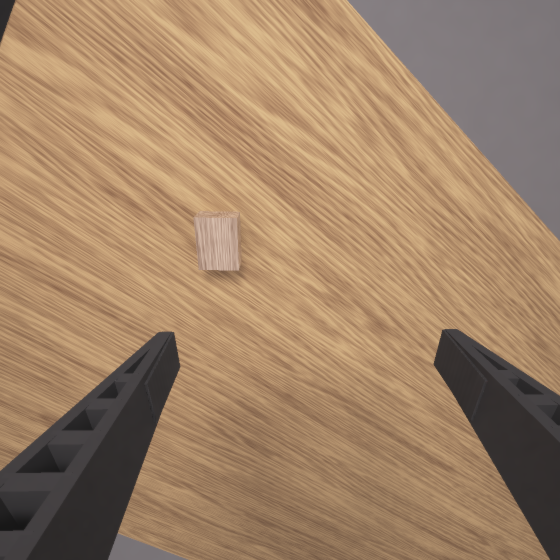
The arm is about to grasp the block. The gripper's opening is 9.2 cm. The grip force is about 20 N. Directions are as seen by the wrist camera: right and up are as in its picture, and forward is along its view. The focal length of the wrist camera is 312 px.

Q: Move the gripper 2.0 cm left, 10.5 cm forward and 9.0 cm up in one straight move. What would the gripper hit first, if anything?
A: Nothing

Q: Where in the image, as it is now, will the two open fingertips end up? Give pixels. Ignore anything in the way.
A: (198, 185) and (332, 184)

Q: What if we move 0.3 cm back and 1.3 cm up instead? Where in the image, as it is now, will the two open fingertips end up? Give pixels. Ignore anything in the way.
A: (174, 313) and (442, 310)

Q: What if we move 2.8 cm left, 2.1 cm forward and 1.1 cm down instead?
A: (126, 364) and (345, 362)

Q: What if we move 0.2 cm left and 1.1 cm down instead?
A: (172, 379) and (432, 377)

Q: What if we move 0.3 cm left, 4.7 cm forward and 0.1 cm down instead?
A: (202, 330) and (384, 329)

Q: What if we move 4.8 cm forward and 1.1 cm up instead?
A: (208, 306) and (389, 304)

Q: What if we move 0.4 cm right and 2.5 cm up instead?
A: (188, 279) and (448, 277)
